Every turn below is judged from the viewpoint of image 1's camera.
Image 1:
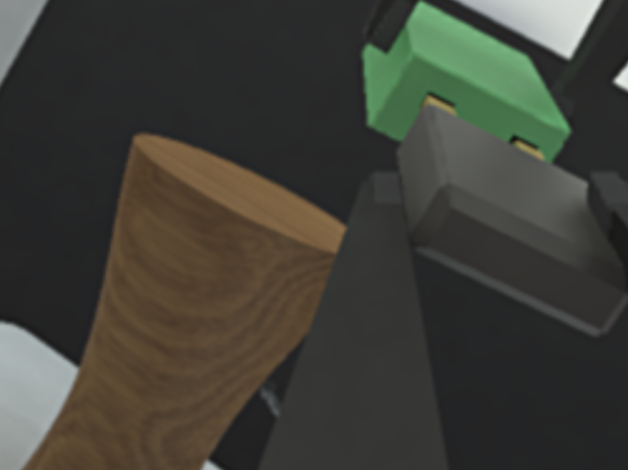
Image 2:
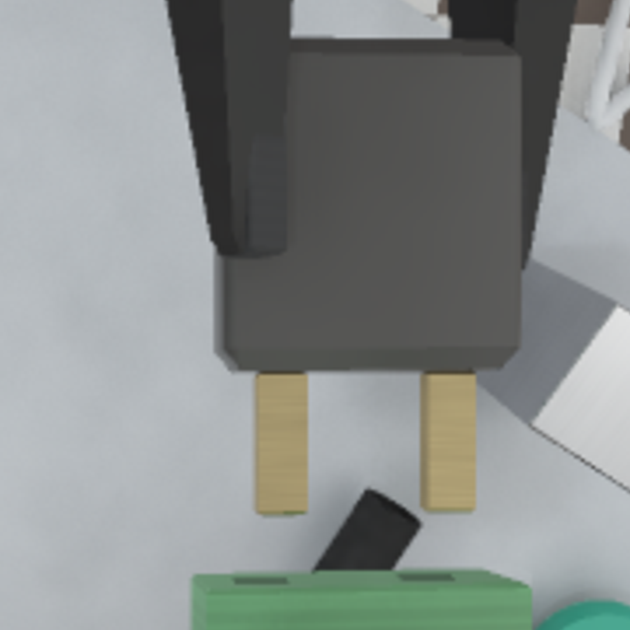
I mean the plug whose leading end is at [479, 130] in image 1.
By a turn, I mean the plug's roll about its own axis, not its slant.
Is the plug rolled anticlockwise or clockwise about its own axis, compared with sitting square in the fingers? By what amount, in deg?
27.7° clockwise
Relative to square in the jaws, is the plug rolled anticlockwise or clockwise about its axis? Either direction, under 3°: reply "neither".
Clockwise
